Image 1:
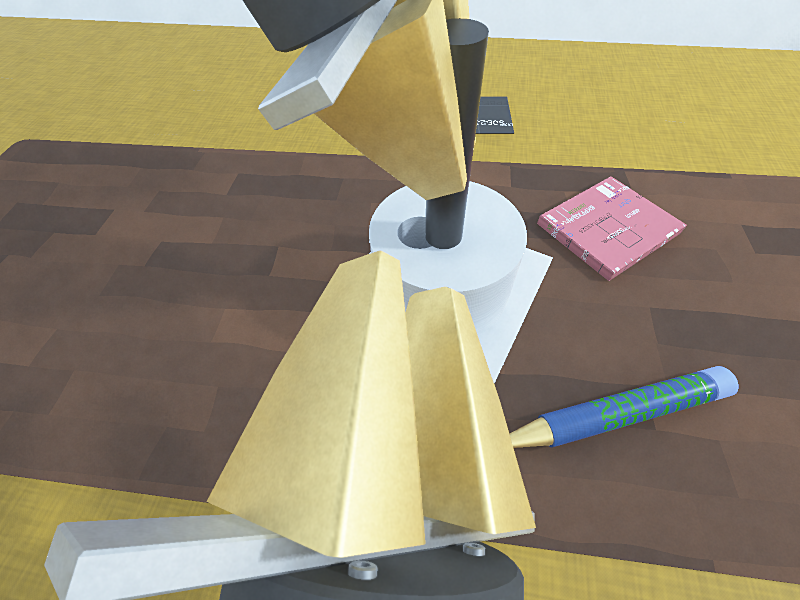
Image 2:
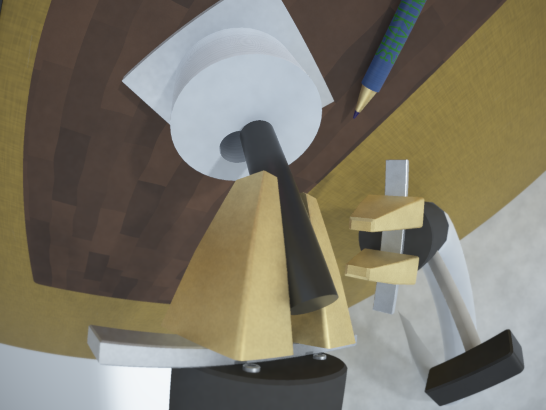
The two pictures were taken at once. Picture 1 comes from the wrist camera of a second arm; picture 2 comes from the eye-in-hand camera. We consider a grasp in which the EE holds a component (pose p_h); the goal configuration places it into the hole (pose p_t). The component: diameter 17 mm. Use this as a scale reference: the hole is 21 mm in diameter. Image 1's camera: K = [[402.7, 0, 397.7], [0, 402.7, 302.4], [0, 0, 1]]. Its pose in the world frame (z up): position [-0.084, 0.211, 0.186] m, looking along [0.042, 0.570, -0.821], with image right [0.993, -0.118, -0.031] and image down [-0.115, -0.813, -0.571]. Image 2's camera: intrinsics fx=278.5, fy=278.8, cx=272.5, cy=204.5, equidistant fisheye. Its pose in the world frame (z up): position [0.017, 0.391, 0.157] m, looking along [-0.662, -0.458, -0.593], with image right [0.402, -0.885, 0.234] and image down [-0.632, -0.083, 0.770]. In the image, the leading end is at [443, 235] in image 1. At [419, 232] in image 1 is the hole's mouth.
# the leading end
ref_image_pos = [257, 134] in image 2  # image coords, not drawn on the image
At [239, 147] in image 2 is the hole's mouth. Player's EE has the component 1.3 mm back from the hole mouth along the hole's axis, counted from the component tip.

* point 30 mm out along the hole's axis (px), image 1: [420, 179]
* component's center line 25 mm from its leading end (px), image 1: [446, 192]
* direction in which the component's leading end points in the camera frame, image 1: [0.04, 0.56, 0.83]
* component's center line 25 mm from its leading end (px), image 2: [269, 170]
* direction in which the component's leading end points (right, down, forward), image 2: [-0.24, -0.78, 0.58]
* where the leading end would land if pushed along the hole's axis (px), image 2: [256, 132]
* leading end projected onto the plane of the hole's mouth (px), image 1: [443, 237]
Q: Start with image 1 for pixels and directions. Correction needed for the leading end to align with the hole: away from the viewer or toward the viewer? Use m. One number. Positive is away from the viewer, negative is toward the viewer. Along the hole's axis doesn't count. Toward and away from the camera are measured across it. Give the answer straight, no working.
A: 0.0027
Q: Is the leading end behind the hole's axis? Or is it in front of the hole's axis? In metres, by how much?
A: 0.0027 m in front
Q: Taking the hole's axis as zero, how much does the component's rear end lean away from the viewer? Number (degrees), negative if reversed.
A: -1
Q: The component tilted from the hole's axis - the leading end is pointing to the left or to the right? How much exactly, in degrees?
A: 1 deg right
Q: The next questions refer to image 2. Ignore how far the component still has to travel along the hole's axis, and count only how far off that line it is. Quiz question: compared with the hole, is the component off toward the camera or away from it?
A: Toward it
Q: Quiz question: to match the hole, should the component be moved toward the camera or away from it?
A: Away from it
